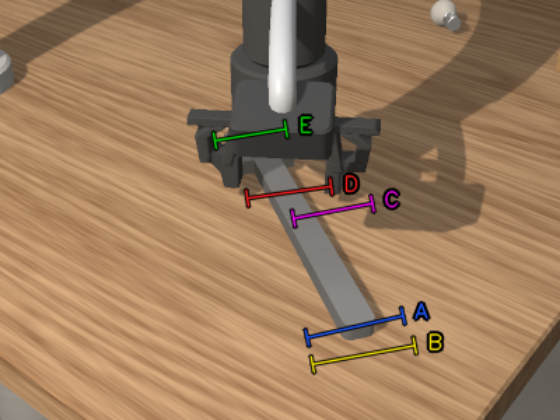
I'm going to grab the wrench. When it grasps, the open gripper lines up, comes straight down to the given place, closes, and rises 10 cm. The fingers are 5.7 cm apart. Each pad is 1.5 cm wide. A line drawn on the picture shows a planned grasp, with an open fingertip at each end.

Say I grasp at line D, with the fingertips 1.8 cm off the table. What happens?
The fingers miss it, and close on air.
